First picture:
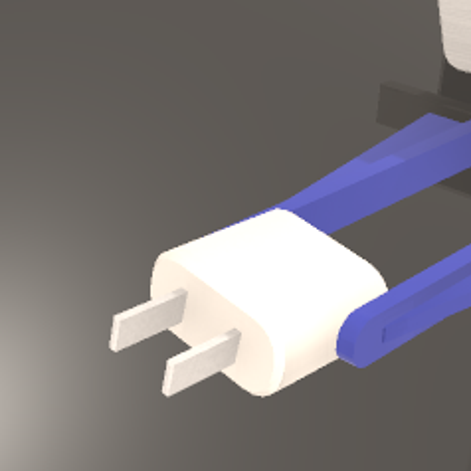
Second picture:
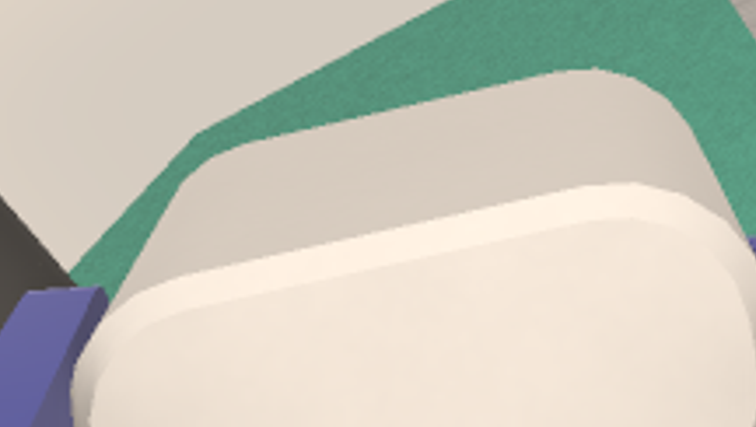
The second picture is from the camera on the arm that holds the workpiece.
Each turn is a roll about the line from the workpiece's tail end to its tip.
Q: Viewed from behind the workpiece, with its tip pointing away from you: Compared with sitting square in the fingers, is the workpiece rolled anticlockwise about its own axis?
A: Yes
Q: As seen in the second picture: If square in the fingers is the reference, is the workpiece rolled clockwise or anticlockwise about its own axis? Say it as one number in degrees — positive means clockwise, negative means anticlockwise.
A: -9
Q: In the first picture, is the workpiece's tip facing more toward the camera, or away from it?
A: Toward
